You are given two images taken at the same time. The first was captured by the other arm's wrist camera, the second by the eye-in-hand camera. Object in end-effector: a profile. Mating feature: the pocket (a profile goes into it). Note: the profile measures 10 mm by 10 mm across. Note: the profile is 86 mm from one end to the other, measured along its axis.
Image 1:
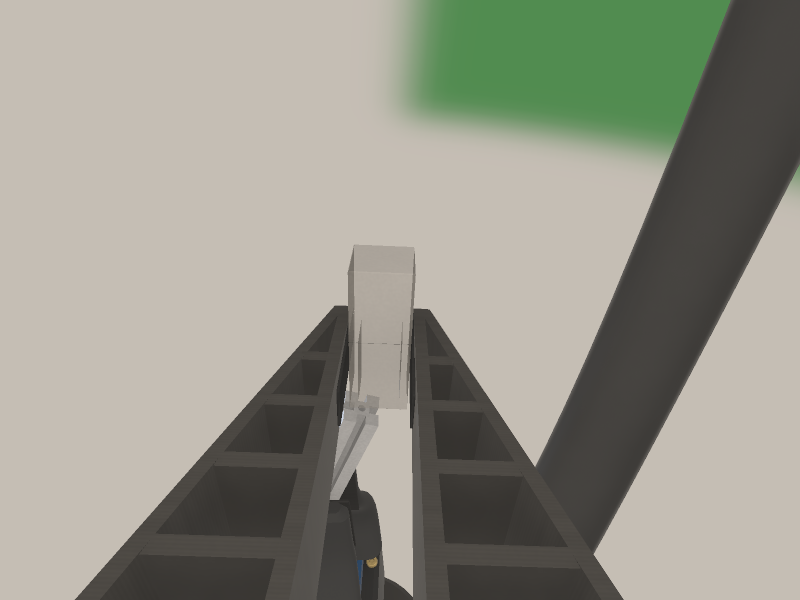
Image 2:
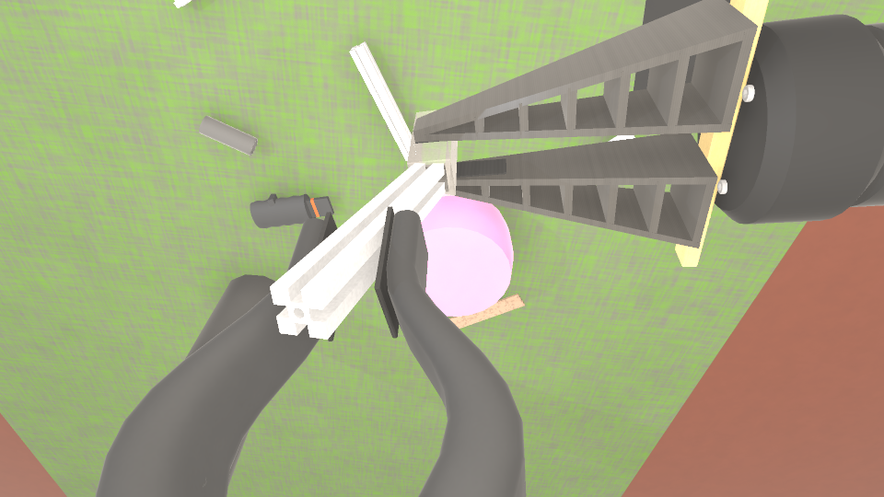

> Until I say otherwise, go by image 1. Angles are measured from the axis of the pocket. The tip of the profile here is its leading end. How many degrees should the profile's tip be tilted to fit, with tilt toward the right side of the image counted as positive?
-16°
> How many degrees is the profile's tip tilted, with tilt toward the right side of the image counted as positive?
16°
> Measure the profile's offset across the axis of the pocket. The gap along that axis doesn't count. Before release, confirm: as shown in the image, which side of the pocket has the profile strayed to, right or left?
Left
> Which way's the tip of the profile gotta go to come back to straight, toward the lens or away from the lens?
Away
